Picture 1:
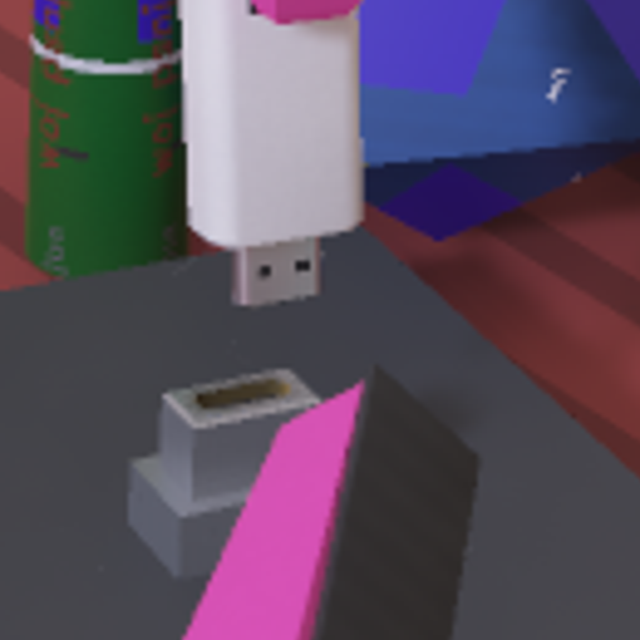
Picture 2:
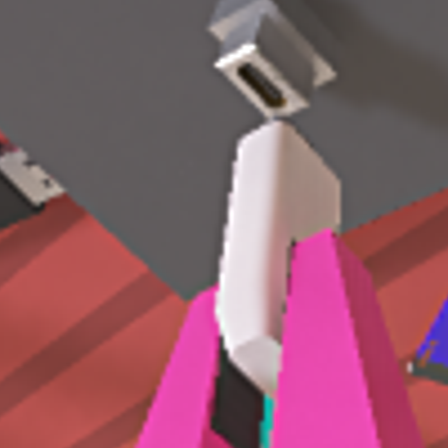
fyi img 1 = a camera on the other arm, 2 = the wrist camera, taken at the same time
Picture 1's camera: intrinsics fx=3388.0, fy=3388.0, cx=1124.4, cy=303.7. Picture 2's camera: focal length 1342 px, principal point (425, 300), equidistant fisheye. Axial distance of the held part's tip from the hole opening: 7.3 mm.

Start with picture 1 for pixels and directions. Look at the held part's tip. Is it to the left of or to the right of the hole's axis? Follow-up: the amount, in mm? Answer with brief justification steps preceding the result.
Leading end at (278, 298), hole at (242, 394)
Gap along the axis ≈ 7.3 mm
Pushed straight in, it lands at (275, 368)
Its miss has a component of 31.8 px to the right
Scale that way ≈ 11.22 px/mm
Offset = 31.8 / 11.22 = 2.8 mm
Answer: Right, 2.8 mm
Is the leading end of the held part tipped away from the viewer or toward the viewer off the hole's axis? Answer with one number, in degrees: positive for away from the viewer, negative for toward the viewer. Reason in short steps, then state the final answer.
Leading end at (278, 298)
20 mm back along its center line: (272, 89)
If it were straight, that would be at (287, 101)
The difference has a component of 12.7 px away from the viewer
At about 4.7 px/mm, that's 12.7 / 4.7 = 2.7 mm
Its back end leans asin(2.7 / 20) = 8° that way, so its leading end points toward the viewer
Answer: -8
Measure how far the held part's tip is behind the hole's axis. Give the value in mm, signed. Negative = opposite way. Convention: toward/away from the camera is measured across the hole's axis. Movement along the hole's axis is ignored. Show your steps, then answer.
Picture 1: leading end at (278, 298), hole at (242, 394)
Picture 2: leading end at (293, 134), hole at (262, 86)
Let g be the gap along the axis, d the offset away from picture 1's camera, and s the offset to the right in picture 1
s ≈ 2.8 mm
In picture 1 it looks 8.9 mm out along the axis: 0.87 g + 0.5 d = 8.9
In picture 2 it looks 5.9 mm across the axis (right is positive): 0.9 d + 0.44 s = 5.9
Solving: g = 7.2 mm, d = 5.2 mm
Answer: +5.2
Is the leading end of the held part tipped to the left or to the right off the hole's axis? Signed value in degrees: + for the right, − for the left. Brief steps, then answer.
Leading end at (278, 298)
20 mm back along its center line: (272, 89)
If it were straight, that would be at (287, 101)
The difference has a component of 15.2 px to the left
At about 11.53 px/mm, that's 15.2 / 11.53 = 1.3 mm
Its back end leans asin(1.3 / 20) = 4° that way, so its leading end points to the right
Answer: +4
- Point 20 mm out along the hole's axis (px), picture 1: (250, 198)
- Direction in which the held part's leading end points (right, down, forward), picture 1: [-0.06, 0.94, 0.34]
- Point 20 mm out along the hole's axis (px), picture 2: (232, 183)
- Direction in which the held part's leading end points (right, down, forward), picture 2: [-0.02, -0.68, 0.73]
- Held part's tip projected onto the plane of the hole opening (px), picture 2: (302, 100)
